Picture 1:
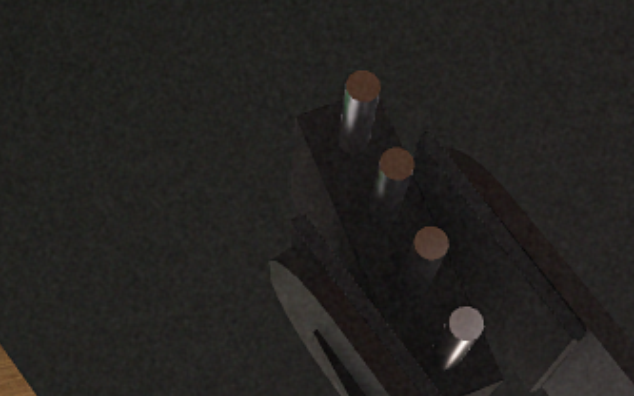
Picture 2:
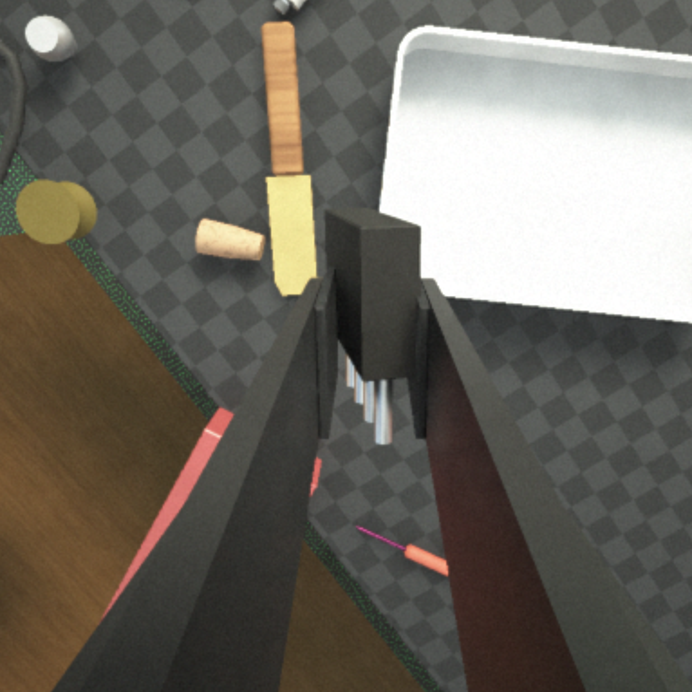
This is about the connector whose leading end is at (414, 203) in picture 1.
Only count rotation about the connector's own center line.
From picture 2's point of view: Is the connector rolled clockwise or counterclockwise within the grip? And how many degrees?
Counterclockwise, 13.6°
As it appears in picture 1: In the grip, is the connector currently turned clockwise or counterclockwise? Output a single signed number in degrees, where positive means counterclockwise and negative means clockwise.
-13.6
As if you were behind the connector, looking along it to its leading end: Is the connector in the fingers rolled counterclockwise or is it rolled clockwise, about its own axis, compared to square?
Counterclockwise
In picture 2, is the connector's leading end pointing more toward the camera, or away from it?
Away
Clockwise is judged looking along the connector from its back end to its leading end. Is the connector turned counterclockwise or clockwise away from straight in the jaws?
Counterclockwise
